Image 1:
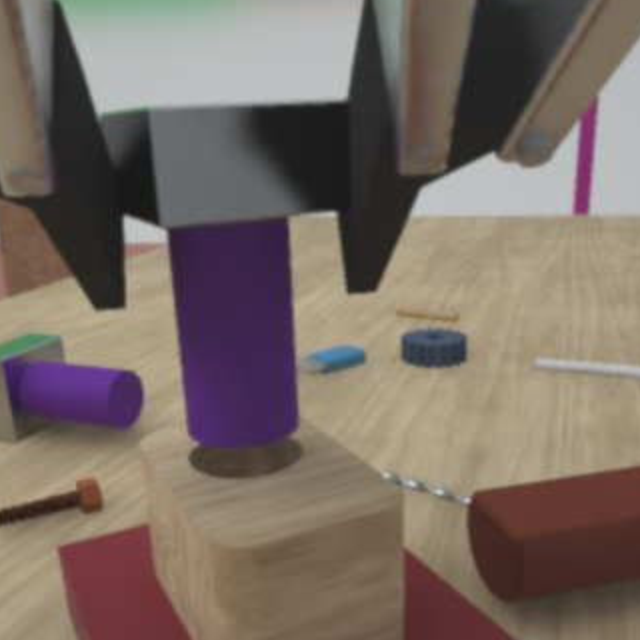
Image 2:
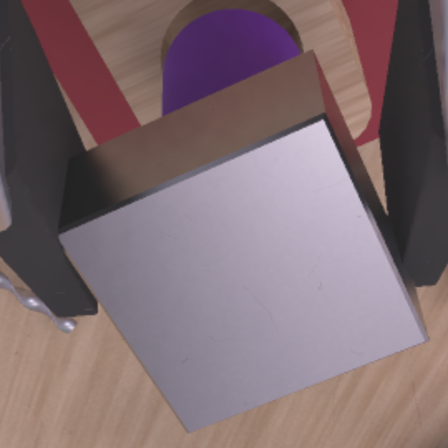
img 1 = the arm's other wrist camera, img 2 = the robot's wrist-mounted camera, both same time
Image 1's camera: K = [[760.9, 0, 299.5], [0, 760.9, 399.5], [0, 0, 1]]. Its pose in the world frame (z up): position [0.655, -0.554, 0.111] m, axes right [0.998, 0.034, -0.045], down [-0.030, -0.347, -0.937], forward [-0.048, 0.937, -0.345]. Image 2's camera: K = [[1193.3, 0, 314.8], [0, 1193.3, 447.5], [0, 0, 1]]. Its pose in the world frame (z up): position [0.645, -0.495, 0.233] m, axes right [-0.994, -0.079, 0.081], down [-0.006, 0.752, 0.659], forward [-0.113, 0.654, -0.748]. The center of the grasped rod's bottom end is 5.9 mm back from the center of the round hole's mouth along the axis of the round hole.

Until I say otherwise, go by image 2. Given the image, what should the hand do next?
It's lined up and straight, so slide it straight in.
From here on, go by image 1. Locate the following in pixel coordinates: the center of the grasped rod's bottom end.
[243, 425]
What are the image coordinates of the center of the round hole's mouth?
[245, 453]
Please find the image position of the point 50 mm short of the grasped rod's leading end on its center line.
[223, 160]
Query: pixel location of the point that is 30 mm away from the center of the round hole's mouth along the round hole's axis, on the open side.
[234, 306]
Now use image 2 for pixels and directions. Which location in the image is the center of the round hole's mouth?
[232, 61]
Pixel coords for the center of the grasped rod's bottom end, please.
[234, 79]
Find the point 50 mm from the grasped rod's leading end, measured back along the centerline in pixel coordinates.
[246, 251]
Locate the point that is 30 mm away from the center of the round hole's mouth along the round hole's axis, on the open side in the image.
[238, 150]
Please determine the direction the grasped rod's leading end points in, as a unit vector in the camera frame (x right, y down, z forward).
[-0.08, -0.66, 0.75]
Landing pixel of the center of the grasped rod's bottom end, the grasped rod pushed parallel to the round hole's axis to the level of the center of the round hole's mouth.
[233, 63]
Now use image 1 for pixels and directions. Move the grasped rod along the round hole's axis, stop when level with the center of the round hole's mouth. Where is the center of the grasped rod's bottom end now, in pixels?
[245, 452]
